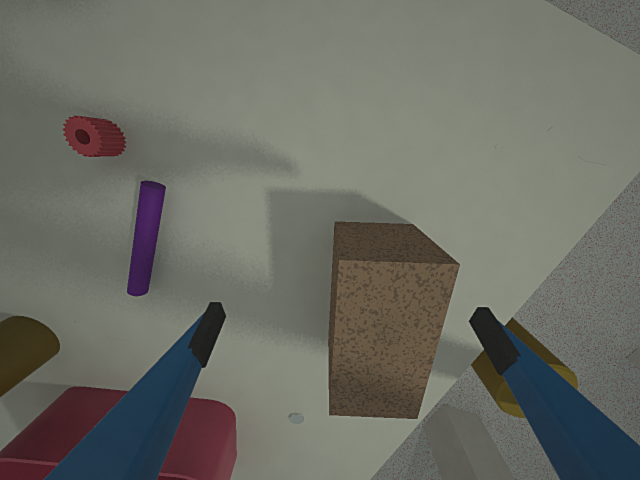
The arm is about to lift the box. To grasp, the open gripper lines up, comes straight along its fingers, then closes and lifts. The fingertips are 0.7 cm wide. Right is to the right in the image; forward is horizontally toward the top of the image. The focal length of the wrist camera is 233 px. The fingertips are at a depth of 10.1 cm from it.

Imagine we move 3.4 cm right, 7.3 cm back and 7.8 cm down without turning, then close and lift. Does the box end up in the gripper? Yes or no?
Yes
